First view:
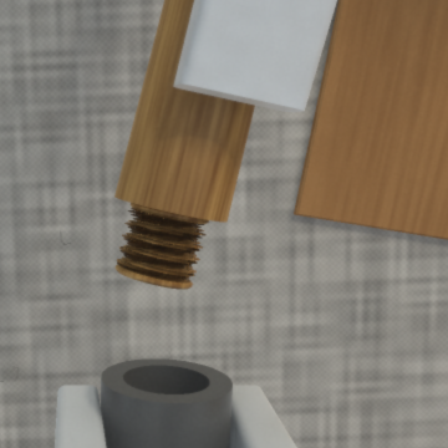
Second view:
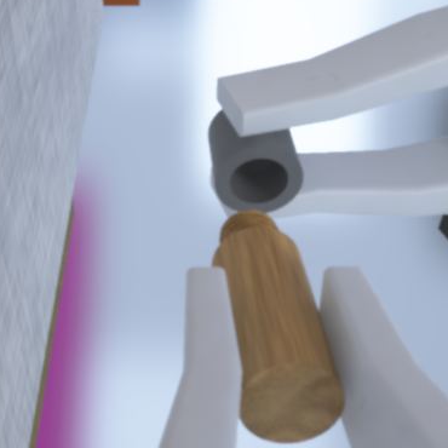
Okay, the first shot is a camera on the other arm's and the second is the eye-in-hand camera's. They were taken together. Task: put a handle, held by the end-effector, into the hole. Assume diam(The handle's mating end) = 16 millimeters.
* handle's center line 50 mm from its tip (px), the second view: x=282, y=368
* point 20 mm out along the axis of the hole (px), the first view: x=169, y=278
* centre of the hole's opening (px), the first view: x=165, y=379
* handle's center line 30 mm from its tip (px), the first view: x=190, y=127
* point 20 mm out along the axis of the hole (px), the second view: x=269, y=230
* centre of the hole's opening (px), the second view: x=258, y=181
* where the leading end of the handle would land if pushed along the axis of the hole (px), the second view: x=239, y=187
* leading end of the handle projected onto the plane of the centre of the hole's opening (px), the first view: x=149, y=370
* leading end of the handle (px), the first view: x=152, y=278
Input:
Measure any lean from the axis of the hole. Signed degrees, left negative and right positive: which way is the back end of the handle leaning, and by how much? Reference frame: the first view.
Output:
+12°
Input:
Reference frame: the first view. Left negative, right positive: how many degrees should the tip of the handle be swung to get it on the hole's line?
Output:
12°
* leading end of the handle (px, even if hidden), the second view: x=248, y=234
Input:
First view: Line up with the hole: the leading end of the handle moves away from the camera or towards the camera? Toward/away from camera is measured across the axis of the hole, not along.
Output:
towards
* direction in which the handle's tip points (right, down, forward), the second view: [-0.01, -0.43, 0.90]
